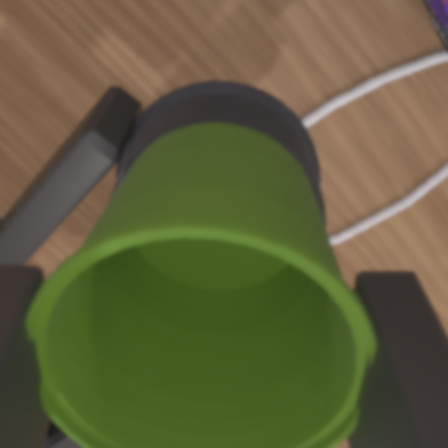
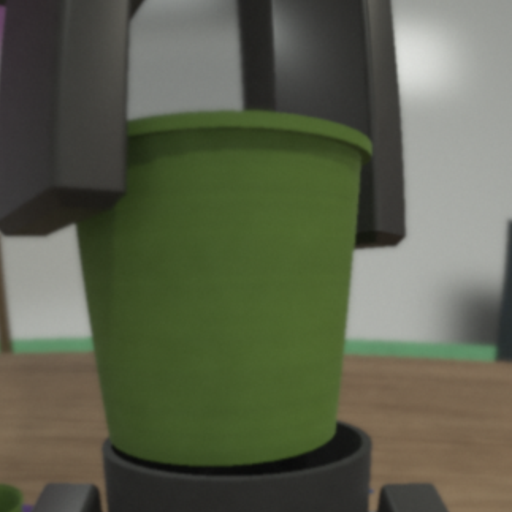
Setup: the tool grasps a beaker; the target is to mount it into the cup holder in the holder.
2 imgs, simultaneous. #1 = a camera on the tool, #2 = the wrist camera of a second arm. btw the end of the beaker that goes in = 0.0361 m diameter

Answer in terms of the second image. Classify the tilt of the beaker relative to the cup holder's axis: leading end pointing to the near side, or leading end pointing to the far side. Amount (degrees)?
3° to the far side

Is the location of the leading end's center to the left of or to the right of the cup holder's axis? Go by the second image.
left

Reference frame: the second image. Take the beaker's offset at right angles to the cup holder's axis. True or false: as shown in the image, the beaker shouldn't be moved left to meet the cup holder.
True

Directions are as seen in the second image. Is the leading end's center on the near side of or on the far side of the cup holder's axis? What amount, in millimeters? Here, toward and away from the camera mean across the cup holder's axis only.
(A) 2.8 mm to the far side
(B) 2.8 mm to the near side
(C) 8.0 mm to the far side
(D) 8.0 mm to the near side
A

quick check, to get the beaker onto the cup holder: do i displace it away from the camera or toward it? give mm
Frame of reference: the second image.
toward the camera, 2.8 mm
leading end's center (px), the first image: [216, 213]
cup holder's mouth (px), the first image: [216, 227]
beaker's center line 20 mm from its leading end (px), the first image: [209, 276]
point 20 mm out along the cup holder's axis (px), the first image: [214, 287]
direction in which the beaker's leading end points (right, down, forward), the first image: [0.09, -0.51, 0.86]
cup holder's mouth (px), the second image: [236, 437]
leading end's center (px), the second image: [222, 426]
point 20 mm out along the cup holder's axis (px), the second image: [234, 308]
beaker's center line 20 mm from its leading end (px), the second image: [218, 301]
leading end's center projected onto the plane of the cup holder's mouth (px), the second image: [222, 433]
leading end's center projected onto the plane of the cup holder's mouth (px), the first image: [216, 211]

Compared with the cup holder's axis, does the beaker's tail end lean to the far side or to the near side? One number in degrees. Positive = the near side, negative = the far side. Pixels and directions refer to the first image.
-2
